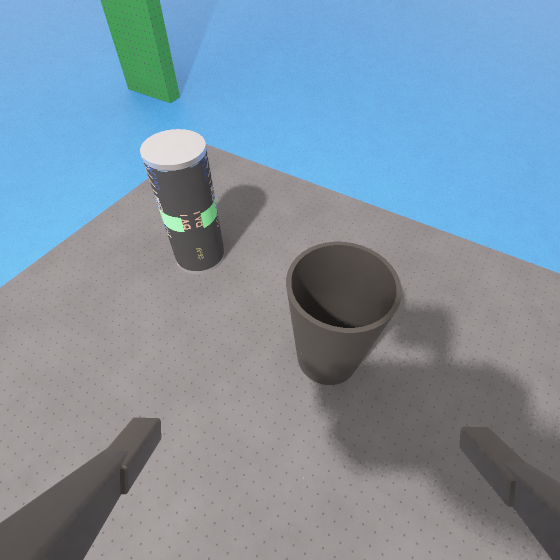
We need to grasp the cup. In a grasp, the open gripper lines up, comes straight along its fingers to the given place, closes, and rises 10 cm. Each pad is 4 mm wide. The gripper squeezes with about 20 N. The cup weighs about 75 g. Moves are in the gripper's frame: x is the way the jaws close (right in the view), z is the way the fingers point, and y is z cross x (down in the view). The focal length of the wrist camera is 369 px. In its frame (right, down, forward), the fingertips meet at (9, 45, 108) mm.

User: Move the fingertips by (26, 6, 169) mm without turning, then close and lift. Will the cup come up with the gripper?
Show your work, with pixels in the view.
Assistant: Open fingertips: (272, 321) and (388, 324)
Their height above the table: 67 mm
Way in: clear.
The fingers overlap it by 47 mm from their tips.
Width at the pads: 67 mm
Once gripped, the pads press on it about 15° from head-on.
Weight: about 75 g
Center of mass: (333, 326)
The pads can hold that.
Answer: Yes
